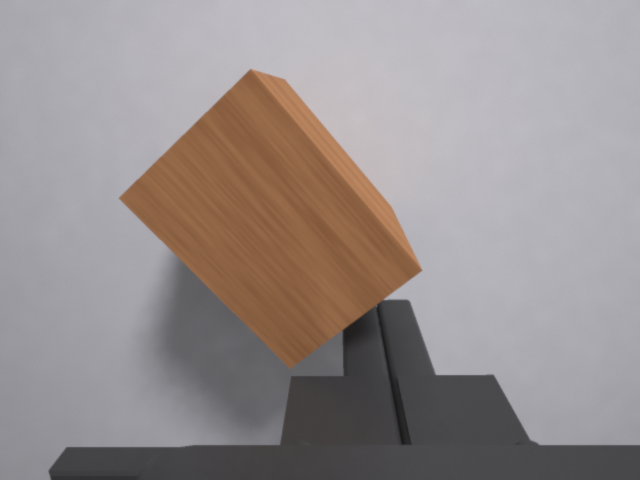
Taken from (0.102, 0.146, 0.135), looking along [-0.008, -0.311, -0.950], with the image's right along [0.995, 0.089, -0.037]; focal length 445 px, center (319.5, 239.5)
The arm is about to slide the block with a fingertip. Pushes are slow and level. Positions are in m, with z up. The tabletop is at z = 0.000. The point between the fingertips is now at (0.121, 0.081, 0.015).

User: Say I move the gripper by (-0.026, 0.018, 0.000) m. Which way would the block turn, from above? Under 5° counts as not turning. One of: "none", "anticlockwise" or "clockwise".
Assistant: clockwise
